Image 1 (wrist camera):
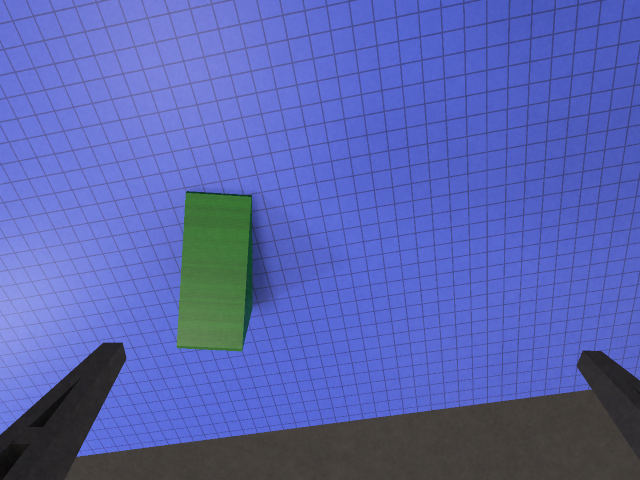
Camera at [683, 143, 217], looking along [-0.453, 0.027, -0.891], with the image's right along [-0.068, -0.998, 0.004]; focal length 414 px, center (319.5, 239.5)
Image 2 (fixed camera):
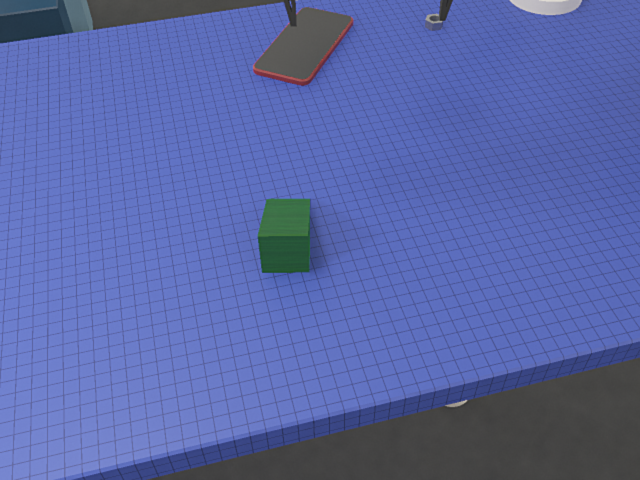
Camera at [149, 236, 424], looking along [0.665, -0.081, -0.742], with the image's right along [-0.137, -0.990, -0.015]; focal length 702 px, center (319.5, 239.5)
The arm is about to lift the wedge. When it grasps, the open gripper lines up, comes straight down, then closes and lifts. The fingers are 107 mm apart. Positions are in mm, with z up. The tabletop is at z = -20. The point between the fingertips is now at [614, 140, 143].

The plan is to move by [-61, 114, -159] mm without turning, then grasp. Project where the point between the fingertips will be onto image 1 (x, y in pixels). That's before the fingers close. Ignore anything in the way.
[163, 264]

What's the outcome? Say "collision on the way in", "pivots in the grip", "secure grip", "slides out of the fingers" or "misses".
collision on the way in
